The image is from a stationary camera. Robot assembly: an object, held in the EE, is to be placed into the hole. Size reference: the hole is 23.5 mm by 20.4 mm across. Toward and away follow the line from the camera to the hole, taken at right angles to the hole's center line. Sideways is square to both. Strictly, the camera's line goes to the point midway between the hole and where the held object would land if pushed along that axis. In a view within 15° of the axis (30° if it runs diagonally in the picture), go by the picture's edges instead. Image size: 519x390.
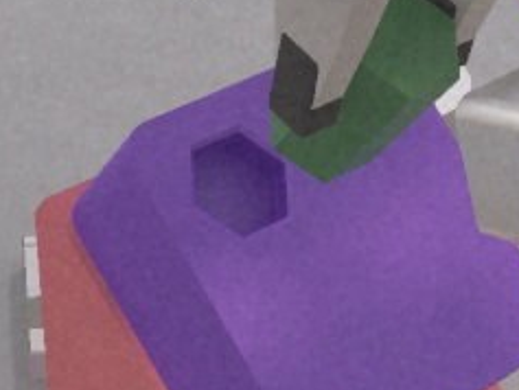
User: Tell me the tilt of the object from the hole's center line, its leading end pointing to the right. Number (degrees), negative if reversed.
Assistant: 0
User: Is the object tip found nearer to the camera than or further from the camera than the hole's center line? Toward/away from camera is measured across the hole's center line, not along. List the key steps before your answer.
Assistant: Leading end at (319, 128), hole at (242, 182)
Gap along the axis ≈ 37.4 mm
Pushed straight in, it lands at (242, 205)
Its miss has a component of 17.0 px nearer to the camera
Scale that way ≈ 4.16 px/mm
Offset = 17.0 / 4.16 = 4.1 mm
So: Nearer
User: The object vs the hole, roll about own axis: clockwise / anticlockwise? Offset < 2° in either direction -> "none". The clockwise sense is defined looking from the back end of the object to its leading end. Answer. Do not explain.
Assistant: none
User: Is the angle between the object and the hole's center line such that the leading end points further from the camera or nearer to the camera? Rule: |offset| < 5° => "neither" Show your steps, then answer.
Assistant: If it were straight, the object would be seen about 36° from end-on
It's seen about 38° from end-on
Its back end leans 38 - 36 = 2° further from the camera, so its leading end points nearer to the camera
So: neither
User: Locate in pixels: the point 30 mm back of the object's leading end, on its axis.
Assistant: (394, 52)
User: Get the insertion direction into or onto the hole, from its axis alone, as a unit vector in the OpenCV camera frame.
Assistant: [-0.42, 0.28, 0.86]
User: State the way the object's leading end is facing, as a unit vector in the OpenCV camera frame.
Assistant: [-0.44, 0.30, 0.85]
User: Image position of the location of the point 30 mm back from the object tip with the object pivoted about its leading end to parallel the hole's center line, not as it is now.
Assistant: (391, 56)
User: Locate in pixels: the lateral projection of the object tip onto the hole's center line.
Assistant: (319, 103)
